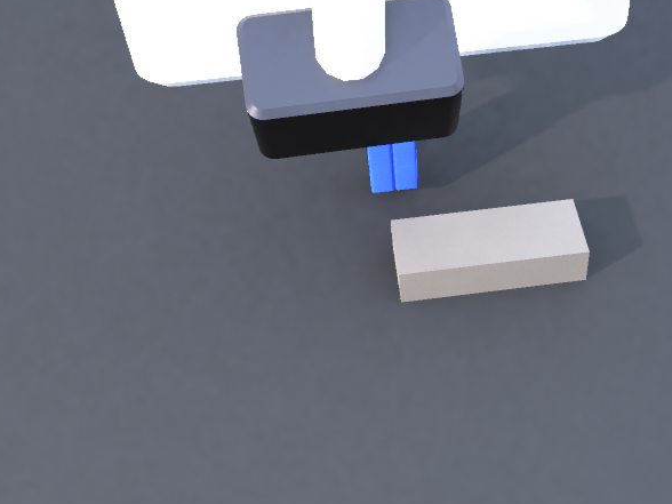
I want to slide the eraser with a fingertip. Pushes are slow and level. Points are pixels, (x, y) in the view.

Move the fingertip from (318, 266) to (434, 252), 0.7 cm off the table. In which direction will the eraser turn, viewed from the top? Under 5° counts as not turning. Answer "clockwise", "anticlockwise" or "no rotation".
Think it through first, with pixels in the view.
In the view, it goes mostly right.
The center of mass is at (488, 249).
The push's line passes through the center of mass.
Pushing right, through the center of mass, slides it with almost no turn.
Answer: no rotation
